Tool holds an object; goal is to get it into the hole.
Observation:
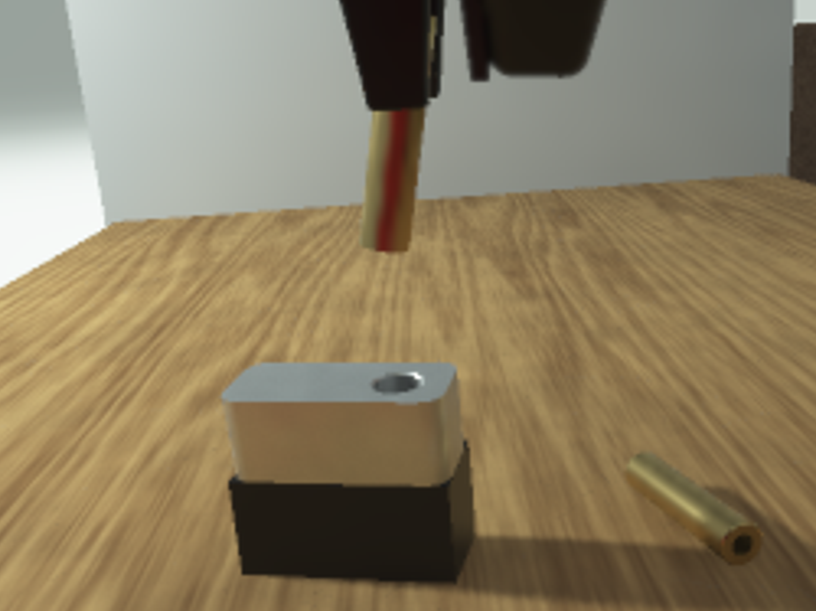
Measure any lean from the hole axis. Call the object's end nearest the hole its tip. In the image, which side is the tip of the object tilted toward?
Left

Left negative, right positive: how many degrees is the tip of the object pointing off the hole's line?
-12°
